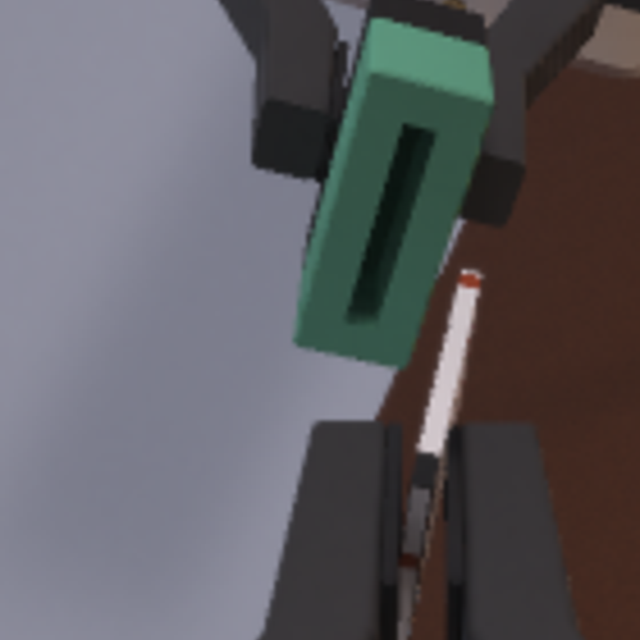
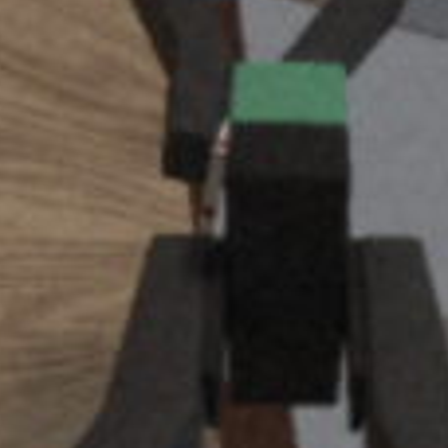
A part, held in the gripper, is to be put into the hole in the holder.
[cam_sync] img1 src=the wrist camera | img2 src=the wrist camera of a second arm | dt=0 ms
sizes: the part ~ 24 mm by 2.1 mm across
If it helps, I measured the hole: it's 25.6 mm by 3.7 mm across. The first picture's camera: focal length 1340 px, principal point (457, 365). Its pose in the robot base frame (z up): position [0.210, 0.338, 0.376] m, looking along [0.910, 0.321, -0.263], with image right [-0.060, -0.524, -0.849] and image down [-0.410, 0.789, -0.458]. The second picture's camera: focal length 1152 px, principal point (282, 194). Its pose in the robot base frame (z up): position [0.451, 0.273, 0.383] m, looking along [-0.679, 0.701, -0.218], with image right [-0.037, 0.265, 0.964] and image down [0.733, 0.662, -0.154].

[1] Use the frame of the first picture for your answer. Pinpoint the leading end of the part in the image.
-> (458, 355)

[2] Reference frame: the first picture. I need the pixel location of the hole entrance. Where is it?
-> (388, 231)

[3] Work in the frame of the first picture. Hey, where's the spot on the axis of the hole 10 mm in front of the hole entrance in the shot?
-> (387, 280)

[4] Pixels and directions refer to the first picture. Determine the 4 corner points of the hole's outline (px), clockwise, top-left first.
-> (403, 122), (437, 131), (375, 329), (343, 322)

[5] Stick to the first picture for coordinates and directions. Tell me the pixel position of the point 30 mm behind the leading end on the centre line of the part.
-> (411, 557)

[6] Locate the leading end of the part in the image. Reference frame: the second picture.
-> (207, 225)

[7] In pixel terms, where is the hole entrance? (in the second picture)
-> (287, 180)

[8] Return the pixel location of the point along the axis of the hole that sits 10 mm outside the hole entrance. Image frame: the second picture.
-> (287, 138)

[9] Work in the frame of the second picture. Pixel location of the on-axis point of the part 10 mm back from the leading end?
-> (221, 192)

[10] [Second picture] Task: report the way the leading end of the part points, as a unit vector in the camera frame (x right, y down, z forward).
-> [-0.15, 0.46, -0.87]

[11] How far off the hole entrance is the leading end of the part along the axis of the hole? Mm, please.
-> 4.2 mm

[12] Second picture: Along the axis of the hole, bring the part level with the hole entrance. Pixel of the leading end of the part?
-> (205, 243)

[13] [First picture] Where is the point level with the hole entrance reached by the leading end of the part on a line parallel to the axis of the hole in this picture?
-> (457, 333)

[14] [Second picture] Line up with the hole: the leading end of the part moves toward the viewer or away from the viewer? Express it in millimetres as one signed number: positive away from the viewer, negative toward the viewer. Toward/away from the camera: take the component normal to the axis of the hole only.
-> -11.5

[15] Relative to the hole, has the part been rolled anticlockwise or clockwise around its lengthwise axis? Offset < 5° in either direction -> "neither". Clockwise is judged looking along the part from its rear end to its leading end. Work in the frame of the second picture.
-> anticlockwise

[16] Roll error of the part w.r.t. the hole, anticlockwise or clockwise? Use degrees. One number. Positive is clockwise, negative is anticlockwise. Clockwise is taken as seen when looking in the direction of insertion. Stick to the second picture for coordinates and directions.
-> -9

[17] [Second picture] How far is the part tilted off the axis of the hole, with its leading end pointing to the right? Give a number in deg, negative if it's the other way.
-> -9

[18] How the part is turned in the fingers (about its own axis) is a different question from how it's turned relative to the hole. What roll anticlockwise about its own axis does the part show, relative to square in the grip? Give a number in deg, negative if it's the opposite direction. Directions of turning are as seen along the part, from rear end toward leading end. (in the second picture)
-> -6

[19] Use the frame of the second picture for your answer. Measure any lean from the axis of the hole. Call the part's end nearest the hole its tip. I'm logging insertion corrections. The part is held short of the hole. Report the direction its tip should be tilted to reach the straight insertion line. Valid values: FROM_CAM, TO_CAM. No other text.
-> FROM_CAM

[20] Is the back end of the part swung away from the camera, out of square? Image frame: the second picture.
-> Yes

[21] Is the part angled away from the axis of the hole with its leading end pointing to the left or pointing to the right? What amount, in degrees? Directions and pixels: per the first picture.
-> right, 10°

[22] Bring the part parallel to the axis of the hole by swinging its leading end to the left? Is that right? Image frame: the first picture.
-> yes

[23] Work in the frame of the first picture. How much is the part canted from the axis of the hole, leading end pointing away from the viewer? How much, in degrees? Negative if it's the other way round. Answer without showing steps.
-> -5

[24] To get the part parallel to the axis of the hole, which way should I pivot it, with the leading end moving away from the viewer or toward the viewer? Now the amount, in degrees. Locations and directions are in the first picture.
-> away, 5°
